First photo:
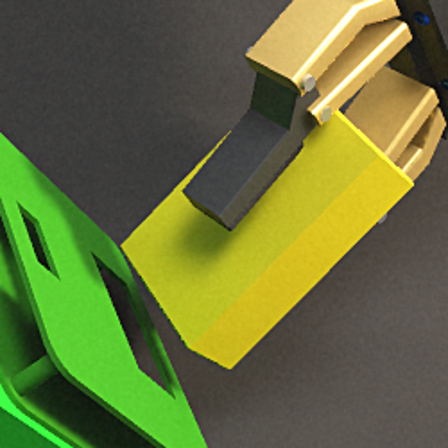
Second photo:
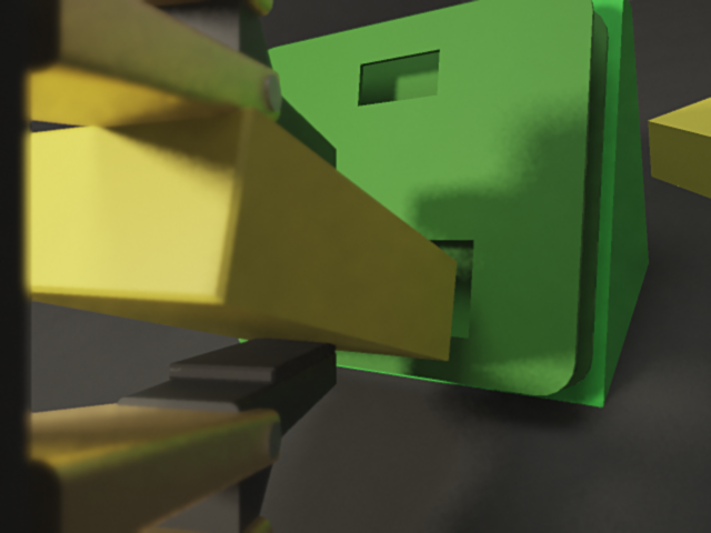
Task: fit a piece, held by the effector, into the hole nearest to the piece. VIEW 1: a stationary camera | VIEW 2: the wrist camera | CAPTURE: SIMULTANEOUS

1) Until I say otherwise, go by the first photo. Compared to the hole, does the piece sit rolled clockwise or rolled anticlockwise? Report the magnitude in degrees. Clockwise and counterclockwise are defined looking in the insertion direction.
2° anticlockwise
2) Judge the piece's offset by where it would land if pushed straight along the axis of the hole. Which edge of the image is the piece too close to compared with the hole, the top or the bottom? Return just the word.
bottom
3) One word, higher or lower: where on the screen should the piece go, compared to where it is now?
higher
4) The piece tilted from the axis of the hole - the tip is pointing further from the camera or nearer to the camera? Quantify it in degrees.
3° further
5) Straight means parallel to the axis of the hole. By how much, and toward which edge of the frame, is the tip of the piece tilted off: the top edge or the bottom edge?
11° toward the bottom edge
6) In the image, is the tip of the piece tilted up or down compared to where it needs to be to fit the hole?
down
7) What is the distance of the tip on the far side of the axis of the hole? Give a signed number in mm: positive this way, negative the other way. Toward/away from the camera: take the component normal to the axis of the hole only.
4.8
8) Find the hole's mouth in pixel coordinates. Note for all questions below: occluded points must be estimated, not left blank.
[132, 323]
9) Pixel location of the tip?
[172, 307]
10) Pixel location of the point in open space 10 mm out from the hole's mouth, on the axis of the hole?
[159, 305]
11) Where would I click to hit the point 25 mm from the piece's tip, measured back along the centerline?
[229, 249]
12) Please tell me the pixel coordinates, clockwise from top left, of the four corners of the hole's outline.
[90, 250], [126, 283], [176, 400], [138, 368]
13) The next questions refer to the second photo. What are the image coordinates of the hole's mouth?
[384, 284]
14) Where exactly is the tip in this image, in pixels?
[359, 305]
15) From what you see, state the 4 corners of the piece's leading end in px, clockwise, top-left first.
[285, 261], [454, 265], [446, 357], [274, 341]
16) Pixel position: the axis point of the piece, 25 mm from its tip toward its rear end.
[304, 285]
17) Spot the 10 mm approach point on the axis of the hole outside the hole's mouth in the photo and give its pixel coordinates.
[362, 282]
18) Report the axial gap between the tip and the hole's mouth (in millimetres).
11.9
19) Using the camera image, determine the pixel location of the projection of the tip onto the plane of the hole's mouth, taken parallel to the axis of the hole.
[385, 306]
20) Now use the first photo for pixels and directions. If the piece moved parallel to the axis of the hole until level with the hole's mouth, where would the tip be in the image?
[140, 328]
